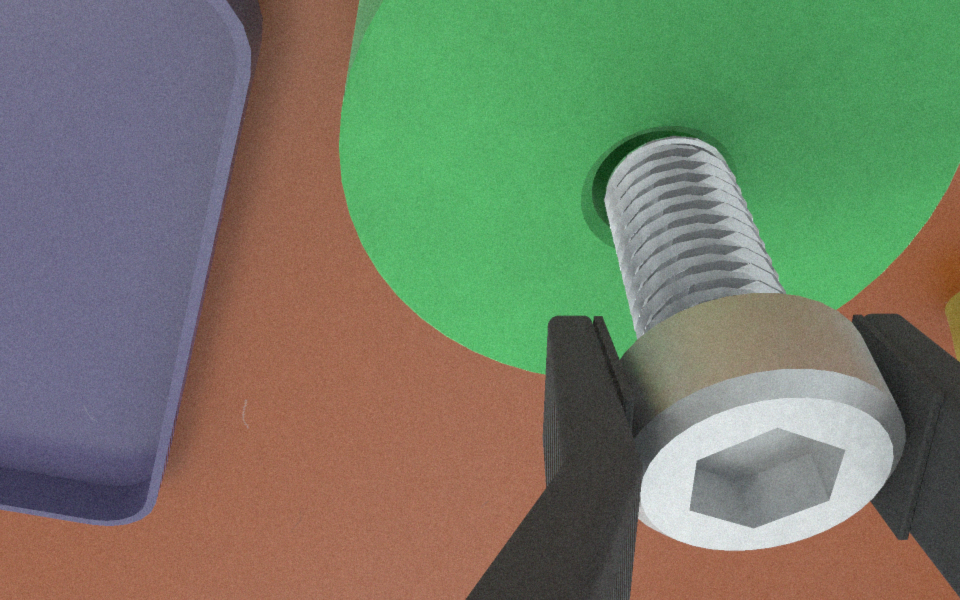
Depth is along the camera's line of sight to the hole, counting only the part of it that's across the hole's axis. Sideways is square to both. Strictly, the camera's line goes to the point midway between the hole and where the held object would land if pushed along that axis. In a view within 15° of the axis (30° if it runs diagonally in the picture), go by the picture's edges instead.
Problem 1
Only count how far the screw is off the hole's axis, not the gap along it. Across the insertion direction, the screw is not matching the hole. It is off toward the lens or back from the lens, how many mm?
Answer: Toward the lens, 3 mm.
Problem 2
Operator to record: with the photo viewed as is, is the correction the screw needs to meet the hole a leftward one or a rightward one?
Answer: Leftward
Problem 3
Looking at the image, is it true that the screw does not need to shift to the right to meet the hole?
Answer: Yes
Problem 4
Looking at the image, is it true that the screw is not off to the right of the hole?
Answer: No
